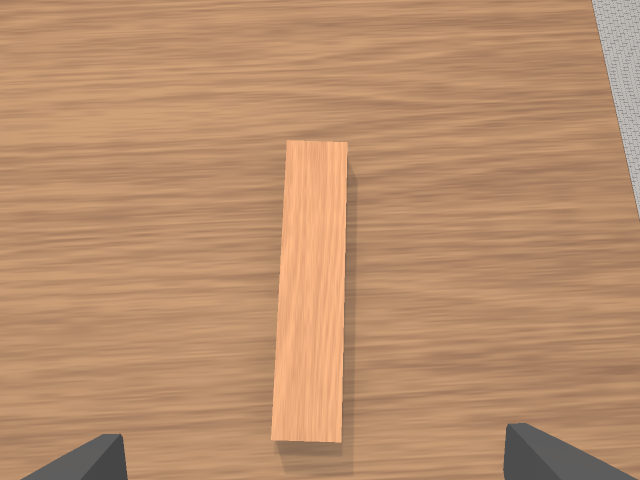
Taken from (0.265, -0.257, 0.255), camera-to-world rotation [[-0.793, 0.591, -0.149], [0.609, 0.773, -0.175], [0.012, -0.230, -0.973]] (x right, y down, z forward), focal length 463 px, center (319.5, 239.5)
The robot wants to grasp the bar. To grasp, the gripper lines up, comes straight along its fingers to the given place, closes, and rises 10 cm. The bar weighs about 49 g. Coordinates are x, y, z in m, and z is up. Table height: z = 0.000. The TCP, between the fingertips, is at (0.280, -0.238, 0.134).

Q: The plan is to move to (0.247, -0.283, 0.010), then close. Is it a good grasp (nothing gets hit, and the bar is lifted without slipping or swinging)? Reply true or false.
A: true

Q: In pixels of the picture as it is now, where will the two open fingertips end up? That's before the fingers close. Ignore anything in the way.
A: (224, 290) and (398, 286)

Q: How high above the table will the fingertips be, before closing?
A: 0.010 m

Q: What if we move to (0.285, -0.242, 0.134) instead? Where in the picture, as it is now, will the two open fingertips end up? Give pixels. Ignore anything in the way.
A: (97, 457) and (477, 447)

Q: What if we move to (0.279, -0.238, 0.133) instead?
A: (129, 456) and (504, 446)

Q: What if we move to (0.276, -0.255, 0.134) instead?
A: (102, 389) and (470, 380)

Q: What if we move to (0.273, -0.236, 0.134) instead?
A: (151, 445) and (528, 435)
